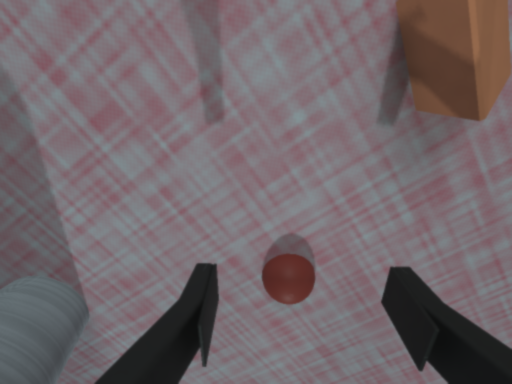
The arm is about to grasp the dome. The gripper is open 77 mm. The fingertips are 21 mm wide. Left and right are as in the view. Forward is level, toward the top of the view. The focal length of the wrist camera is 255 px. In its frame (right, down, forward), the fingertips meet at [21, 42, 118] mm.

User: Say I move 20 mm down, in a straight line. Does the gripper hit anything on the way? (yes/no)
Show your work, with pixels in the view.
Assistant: Path of the gripper's tip: [301, 283] to [295, 255]
Height above the table: 47 mm to 26 mm
Nothing is in the way.
Answer: no

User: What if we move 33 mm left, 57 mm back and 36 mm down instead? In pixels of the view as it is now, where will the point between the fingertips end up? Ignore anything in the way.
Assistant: [238, 309]

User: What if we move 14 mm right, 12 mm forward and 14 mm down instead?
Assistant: [326, 244]
